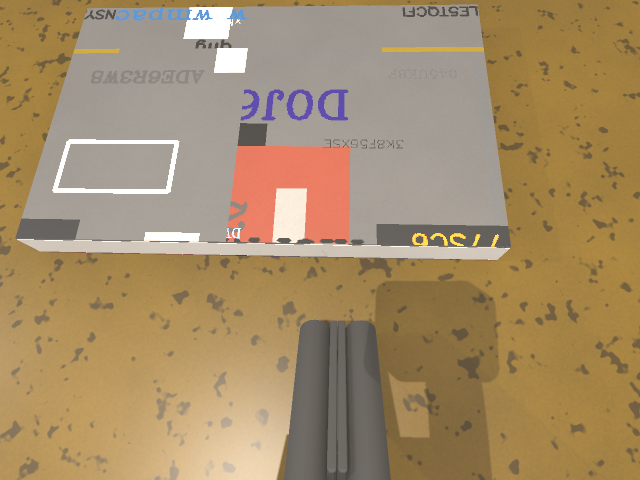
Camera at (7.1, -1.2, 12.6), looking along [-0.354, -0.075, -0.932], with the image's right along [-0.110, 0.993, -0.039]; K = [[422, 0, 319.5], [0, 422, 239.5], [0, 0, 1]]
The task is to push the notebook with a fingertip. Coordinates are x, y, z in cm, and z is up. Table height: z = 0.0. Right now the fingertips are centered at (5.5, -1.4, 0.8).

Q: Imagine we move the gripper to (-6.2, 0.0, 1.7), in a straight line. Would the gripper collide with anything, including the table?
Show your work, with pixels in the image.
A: Path of the gripper's tip: (337, 341) to (408, 2)
Height above the table: 0.8 cm to 1.7 cm
After 2.5 cm, a finger hits the notebook at (391, 244).
Answer: Yes

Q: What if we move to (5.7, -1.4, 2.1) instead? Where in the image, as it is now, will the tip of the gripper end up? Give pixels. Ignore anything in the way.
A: (336, 343)
